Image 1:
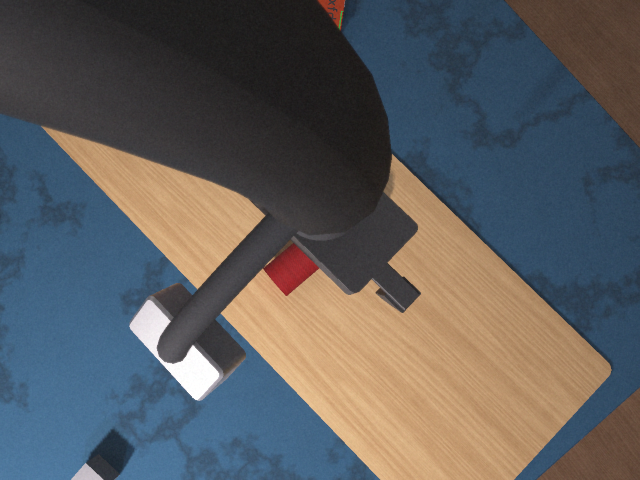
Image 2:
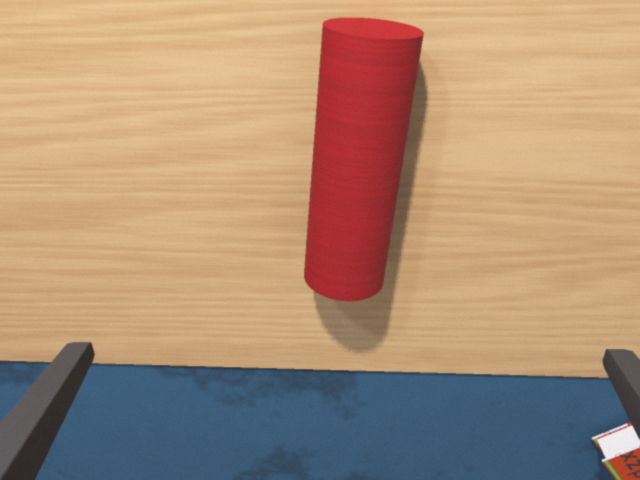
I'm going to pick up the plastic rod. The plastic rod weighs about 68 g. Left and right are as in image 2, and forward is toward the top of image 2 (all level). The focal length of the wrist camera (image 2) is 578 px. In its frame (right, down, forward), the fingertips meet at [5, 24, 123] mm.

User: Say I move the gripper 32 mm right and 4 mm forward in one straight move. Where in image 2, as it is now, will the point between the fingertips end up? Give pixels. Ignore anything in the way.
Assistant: [499, 340]

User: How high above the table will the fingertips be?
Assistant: 113 mm

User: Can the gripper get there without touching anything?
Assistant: Yes
